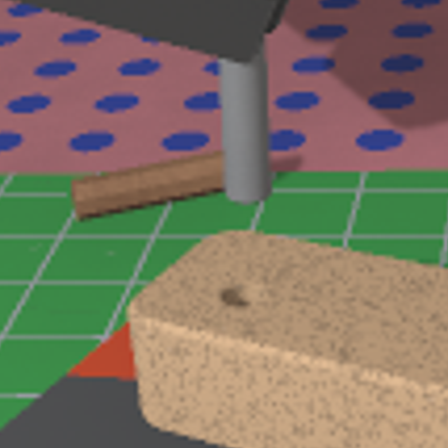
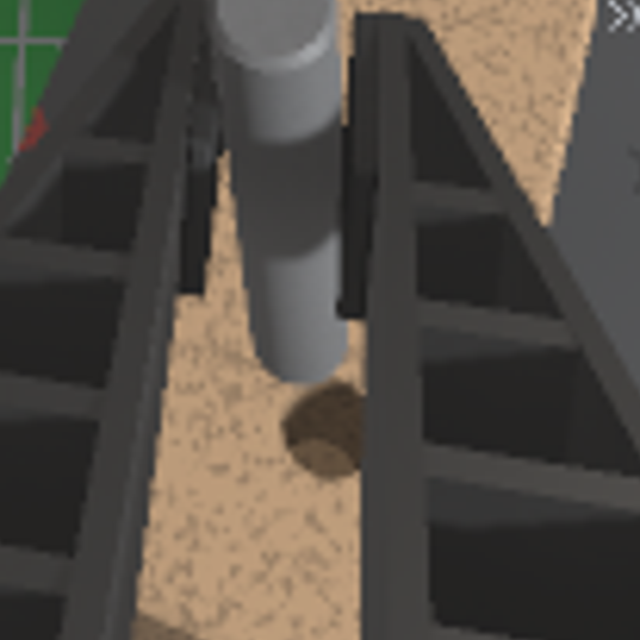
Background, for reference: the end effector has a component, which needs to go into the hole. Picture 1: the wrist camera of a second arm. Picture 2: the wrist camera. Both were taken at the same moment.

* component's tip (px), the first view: (248,196)
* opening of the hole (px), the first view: (244,295)
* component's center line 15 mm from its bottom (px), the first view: (245,116)
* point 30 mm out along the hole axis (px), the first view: (227,144)
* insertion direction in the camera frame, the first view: [0.09, 0.89, 0.45]
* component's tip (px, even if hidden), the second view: (299,337)
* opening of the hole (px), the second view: (328,426)
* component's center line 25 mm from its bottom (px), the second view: (288,210)
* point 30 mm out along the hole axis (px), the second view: (347,316)
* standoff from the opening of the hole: 18 mm
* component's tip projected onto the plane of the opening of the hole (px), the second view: (291,402)
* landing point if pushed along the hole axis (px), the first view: (258,286)
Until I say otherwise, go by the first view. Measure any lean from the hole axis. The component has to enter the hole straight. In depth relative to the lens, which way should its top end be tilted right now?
Toward the lens
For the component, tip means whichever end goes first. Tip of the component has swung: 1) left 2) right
1
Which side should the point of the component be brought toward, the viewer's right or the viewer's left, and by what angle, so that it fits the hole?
The viewer's right, 3.3°
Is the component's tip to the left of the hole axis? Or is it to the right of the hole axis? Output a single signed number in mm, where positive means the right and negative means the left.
3
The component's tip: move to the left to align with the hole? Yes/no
yes
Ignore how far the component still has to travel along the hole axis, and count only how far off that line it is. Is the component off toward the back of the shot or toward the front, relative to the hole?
Toward the back
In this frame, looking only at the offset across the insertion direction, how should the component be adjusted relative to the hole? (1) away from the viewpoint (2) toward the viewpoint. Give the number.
2
